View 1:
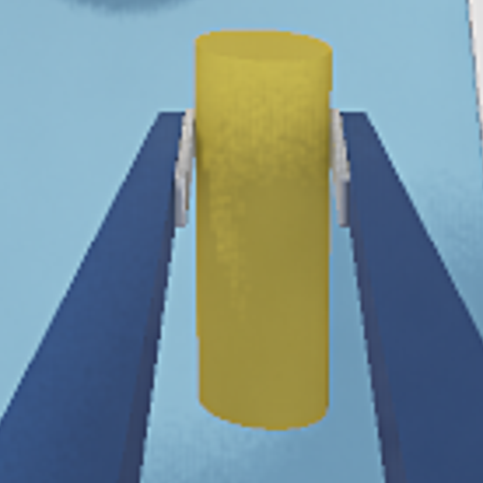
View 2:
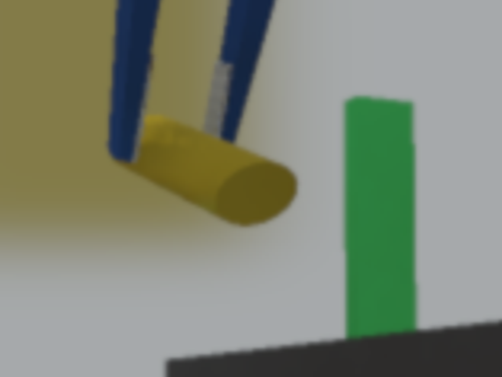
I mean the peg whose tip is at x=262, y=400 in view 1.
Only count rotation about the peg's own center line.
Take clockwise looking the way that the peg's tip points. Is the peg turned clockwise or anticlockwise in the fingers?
Clockwise
